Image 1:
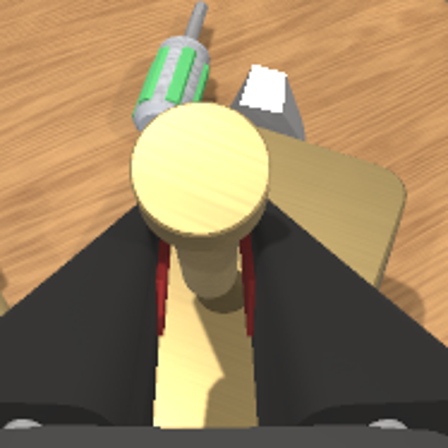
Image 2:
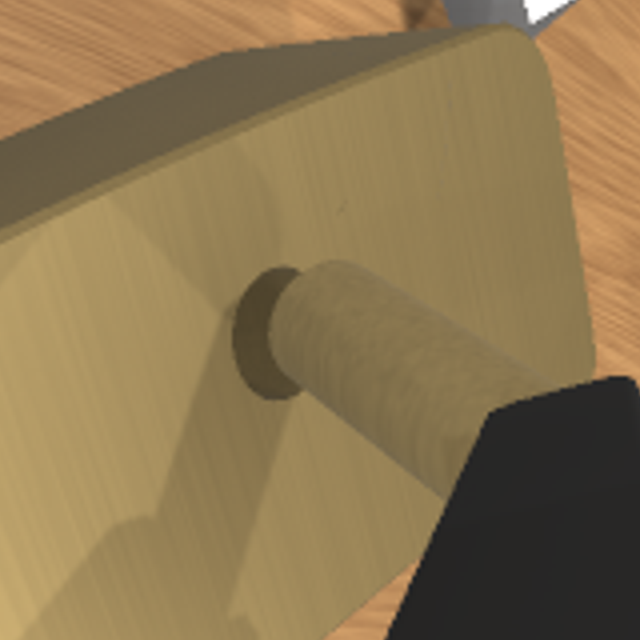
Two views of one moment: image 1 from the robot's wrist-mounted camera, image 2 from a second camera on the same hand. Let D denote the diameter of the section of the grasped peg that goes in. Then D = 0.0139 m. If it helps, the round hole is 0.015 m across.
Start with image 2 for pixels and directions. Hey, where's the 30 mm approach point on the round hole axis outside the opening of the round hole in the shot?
(500, 352)
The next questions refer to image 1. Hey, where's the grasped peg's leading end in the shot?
(209, 272)
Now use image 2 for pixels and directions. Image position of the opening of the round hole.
(281, 333)
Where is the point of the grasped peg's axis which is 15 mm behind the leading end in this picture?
(396, 370)
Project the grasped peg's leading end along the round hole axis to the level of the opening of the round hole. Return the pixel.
(260, 316)
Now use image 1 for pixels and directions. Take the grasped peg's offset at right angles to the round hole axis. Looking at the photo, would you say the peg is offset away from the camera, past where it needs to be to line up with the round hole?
No
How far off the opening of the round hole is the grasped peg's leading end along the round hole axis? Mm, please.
9.7 mm
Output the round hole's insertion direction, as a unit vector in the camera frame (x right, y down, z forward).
[0.00, 0.65, 0.76]
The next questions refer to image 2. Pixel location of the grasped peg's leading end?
(324, 320)
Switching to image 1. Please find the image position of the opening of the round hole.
(223, 289)
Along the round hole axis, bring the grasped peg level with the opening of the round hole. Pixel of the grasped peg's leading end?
(209, 292)
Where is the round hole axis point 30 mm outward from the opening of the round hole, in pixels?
(226, 220)
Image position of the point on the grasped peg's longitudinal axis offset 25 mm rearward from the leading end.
(207, 251)
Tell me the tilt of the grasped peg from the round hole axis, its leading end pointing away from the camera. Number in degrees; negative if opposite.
23
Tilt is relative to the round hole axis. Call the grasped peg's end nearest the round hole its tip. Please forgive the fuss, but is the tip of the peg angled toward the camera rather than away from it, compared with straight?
No
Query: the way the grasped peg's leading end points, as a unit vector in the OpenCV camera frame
[0.02, 0.30, 0.96]
